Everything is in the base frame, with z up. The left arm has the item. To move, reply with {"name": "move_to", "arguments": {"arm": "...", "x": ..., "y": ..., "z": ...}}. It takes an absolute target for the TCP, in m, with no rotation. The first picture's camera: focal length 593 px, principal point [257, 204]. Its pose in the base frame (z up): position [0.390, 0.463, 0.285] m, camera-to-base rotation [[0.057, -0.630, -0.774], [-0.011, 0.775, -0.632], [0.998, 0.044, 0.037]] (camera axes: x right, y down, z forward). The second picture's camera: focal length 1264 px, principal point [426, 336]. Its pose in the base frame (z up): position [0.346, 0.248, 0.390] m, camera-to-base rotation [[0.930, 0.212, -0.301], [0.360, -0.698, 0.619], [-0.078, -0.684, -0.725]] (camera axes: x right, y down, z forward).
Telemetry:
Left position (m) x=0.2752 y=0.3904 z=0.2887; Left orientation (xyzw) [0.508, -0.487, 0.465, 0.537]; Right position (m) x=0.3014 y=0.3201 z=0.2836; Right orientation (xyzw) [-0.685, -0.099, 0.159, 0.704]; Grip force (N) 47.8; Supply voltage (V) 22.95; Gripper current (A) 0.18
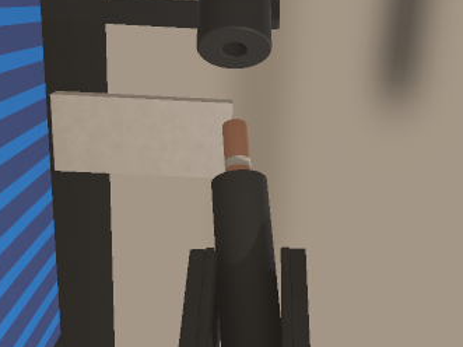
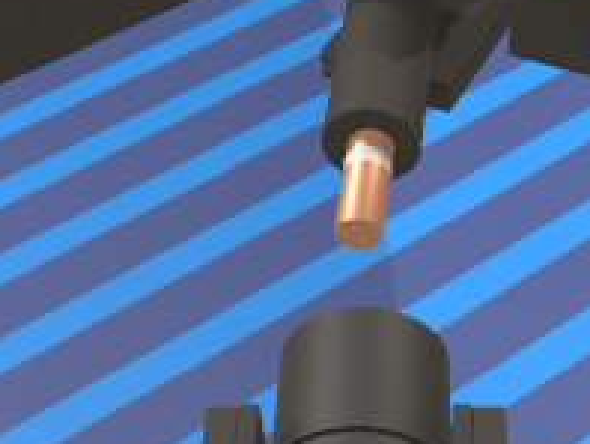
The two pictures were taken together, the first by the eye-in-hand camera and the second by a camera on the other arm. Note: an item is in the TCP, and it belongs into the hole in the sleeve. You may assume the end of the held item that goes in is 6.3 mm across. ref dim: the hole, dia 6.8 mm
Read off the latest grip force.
47.8 N
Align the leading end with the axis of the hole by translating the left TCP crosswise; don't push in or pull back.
{"name": "move_to", "arguments": {"arm": "left", "x": 0.2767, "y": 0.3910, "z": 0.2886}}
